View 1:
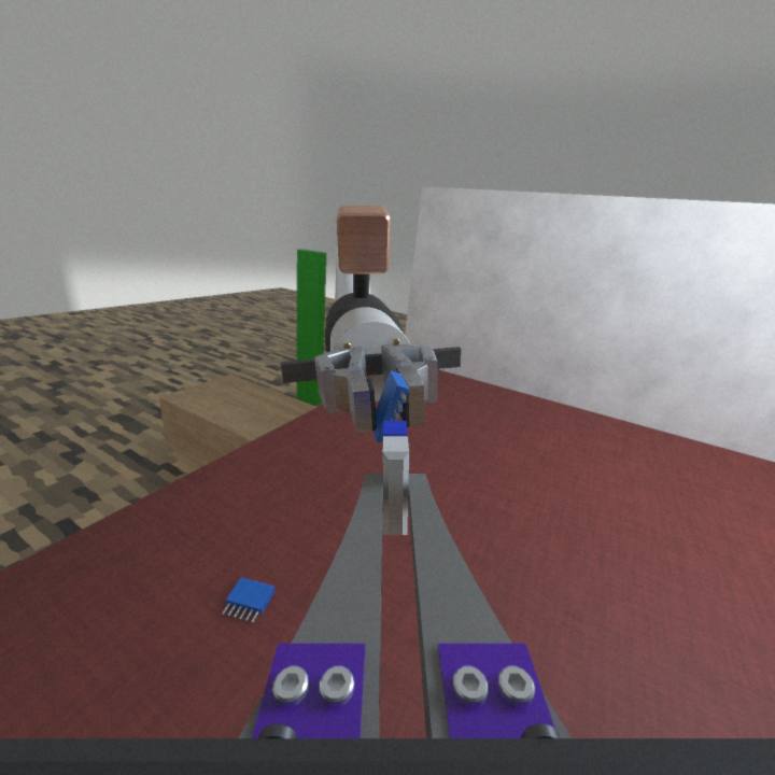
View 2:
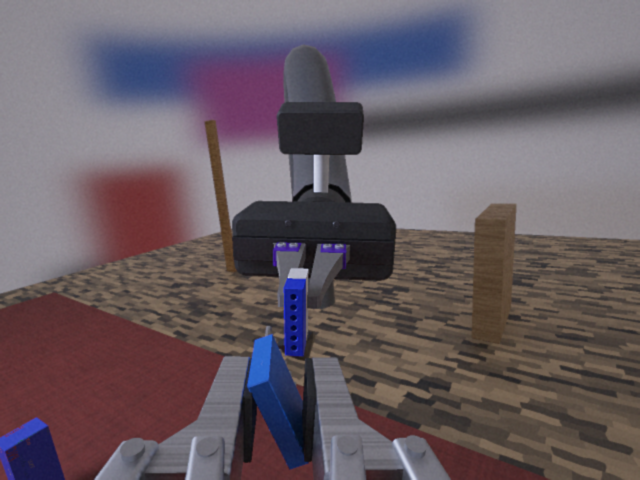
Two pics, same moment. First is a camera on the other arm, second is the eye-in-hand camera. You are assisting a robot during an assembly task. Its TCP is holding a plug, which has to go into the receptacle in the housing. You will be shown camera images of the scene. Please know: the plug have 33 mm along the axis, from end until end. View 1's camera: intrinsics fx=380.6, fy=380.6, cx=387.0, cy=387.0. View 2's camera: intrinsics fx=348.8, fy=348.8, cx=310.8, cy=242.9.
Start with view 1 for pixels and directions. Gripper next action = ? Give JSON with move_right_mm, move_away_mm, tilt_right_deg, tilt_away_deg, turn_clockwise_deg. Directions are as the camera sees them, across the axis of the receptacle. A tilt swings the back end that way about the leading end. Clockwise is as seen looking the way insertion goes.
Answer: {"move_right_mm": -0.9, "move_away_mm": 1.7, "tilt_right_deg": 8, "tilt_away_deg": 0, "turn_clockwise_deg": 20}

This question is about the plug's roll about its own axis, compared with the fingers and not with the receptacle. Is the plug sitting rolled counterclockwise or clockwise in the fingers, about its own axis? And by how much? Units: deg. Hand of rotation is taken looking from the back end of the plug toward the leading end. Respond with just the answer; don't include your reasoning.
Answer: counterclockwise, 22.9 degrees

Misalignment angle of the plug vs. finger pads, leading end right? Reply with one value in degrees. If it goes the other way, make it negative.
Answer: 0.0

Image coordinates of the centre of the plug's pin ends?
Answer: (395, 424)

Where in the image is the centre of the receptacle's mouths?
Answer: (394, 459)

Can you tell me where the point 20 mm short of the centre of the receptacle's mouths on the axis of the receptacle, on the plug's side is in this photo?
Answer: (393, 435)

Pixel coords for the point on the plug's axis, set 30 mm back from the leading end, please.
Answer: (386, 400)

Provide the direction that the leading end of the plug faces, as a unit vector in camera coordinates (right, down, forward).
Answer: [0.14, 0.35, -0.93]

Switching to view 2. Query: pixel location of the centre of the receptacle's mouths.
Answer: (293, 323)

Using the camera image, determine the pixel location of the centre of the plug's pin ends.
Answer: (281, 356)

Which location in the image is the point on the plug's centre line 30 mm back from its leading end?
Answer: (279, 419)

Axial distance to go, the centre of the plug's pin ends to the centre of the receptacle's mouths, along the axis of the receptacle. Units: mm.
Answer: 27.4 mm

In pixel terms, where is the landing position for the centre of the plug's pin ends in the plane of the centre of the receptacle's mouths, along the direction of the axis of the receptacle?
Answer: (291, 319)

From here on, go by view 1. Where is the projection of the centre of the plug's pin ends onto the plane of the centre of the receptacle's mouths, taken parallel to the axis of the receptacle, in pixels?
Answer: (396, 455)

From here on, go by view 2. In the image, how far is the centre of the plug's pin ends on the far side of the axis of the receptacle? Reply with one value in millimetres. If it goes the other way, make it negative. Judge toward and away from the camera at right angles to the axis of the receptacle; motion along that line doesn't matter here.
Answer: -1.5

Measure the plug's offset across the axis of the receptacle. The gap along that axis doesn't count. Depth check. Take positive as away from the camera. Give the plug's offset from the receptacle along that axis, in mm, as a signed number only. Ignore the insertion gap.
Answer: -1.5

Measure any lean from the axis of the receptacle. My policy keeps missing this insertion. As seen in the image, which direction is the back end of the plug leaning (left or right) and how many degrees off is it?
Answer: Right, 8.0 degrees
